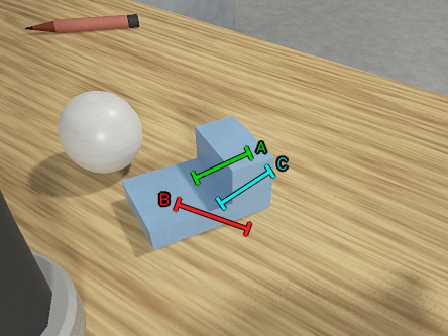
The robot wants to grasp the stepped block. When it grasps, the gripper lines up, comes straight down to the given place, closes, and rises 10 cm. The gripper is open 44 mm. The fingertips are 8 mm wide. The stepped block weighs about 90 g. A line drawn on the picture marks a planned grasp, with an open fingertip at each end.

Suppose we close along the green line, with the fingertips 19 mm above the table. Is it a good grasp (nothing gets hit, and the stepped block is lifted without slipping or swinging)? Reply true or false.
true
